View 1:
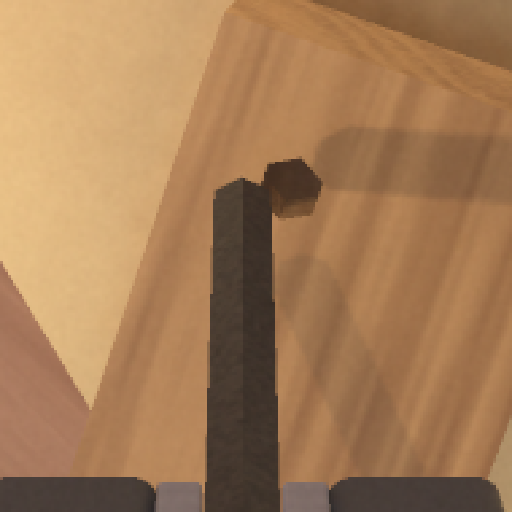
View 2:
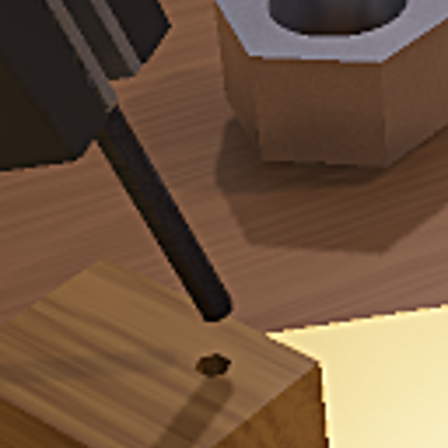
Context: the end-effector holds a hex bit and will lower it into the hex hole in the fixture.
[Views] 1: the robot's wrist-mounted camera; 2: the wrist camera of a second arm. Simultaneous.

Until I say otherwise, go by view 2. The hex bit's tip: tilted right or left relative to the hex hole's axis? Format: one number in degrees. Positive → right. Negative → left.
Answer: +19
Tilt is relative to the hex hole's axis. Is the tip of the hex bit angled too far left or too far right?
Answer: Too far right
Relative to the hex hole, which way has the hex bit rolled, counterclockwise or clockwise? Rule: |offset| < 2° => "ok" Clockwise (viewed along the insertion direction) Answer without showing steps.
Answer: counterclockwise
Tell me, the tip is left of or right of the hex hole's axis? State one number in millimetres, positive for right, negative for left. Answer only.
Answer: +1.9
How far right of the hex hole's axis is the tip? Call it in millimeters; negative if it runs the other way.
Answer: +1.9
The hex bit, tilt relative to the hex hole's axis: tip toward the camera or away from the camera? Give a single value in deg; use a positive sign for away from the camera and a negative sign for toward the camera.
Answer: -4
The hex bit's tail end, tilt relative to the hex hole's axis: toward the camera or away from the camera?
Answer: away
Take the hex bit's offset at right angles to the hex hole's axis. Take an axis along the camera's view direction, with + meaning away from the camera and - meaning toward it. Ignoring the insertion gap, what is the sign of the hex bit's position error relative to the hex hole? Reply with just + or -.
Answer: +
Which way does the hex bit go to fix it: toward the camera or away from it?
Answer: Toward the camera, 2.2 mm.
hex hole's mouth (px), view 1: (290, 189)
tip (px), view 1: (242, 202)
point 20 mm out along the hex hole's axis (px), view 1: (262, 261)
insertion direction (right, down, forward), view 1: [0.12, -0.11, 0.99]
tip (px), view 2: (219, 312)
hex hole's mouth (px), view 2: (213, 365)
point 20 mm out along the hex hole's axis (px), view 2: (194, 244)
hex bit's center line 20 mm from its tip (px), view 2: (150, 195)
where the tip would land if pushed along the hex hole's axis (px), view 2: (225, 353)
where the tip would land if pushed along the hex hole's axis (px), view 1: (253, 180)
